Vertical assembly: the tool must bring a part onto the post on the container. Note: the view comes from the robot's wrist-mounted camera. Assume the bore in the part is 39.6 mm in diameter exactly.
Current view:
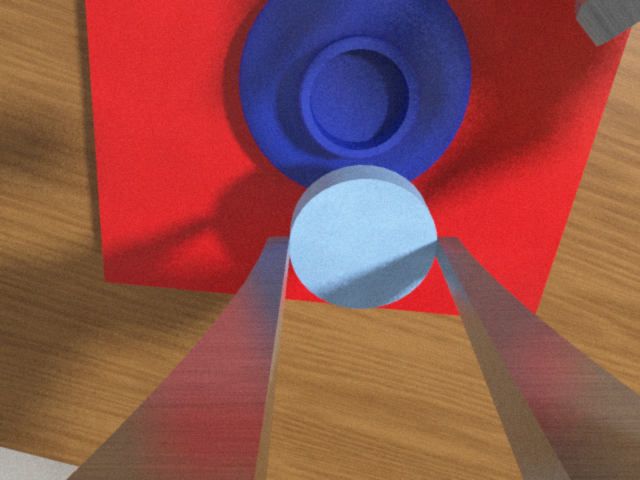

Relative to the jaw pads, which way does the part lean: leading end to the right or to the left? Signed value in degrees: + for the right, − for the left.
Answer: 0
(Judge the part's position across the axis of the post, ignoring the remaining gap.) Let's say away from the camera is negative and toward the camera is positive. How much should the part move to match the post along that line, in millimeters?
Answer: +36.9 mm
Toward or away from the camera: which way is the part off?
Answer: Away from the camera
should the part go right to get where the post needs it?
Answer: yes
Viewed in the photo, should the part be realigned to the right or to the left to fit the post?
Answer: Right
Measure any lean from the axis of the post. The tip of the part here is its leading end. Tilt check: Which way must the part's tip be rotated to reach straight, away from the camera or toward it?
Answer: The tip must be rotated 3° away from the camera.
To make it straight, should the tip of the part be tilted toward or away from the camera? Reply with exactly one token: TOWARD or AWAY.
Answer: AWAY
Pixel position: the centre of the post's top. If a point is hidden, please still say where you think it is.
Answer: (359, 101)
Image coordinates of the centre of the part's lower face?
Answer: (360, 230)
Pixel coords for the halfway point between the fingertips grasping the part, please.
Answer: (362, 243)
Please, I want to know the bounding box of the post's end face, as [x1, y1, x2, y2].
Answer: [301, 39, 417, 158]
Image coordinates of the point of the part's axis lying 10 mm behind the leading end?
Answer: (362, 245)
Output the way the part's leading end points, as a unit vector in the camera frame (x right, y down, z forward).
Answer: [0.00, -0.47, 0.88]
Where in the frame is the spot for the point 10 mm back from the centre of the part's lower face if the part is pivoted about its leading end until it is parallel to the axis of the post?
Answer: (362, 244)
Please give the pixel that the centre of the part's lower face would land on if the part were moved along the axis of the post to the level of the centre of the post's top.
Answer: (357, 214)
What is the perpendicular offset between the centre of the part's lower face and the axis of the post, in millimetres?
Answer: 38.0 mm
